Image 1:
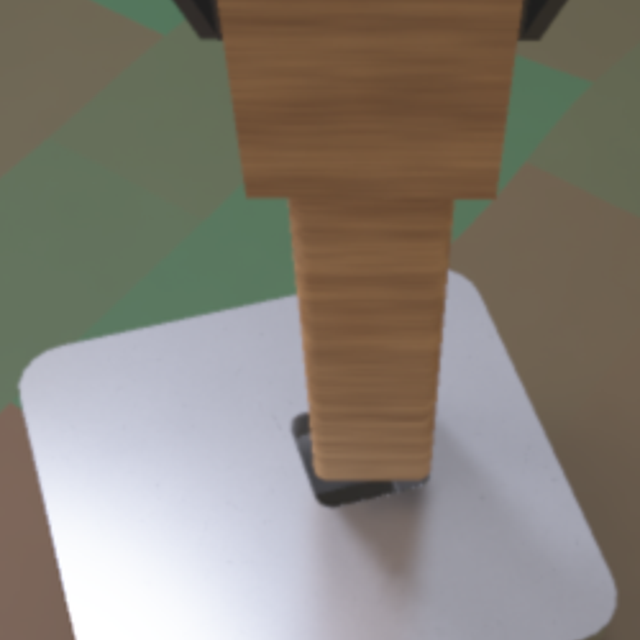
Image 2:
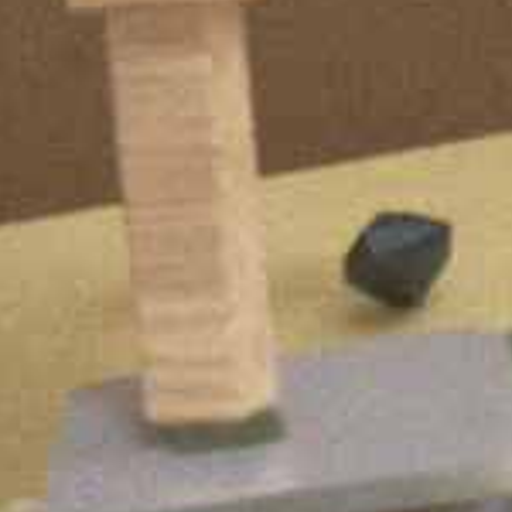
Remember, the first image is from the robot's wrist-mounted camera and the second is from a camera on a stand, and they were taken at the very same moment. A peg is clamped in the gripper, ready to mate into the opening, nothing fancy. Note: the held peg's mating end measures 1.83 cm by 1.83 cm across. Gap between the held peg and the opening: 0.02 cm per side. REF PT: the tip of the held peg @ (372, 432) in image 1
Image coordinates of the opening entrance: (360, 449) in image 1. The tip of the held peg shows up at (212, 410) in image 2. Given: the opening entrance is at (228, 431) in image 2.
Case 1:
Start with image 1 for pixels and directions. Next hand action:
Swing the peg's tail end 6° away from the camera, pivoting on its tip. Turn it 17° counterclockwise, as seen from its tail end. Shift the peg 2 mm left and 1 mm towards the camera. Then slide it straight in.
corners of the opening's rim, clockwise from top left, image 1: (288, 418), (396, 392), (433, 481), (321, 509)
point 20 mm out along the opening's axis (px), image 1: (362, 368)
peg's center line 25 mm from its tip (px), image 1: (372, 339)
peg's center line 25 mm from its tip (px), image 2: (197, 262)
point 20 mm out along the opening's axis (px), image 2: (209, 317)
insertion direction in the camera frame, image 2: [0.14, 0.94, 0.32]
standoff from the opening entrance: 4 mm
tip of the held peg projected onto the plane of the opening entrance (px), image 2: (216, 433)
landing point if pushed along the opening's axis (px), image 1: (372, 447)
